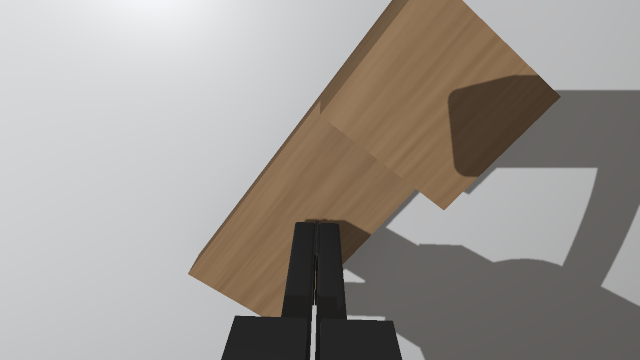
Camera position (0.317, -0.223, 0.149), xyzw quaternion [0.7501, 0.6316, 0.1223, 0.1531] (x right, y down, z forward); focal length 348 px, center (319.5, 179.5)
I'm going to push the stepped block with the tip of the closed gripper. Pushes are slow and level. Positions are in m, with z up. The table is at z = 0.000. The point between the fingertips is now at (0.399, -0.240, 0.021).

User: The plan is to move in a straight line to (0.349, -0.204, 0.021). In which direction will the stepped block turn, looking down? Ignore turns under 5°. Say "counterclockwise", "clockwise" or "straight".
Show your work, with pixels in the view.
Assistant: The push goes from (316, 245) to (390, 119).
In the view, it goes mostly up.
The center of mass is at (359, 158). Projected to the push's height, it's at (361, 163).
The push's line passes through the center of mass.
Pushing up, through the center of mass, slides it with almost no turn.
Answer: straight
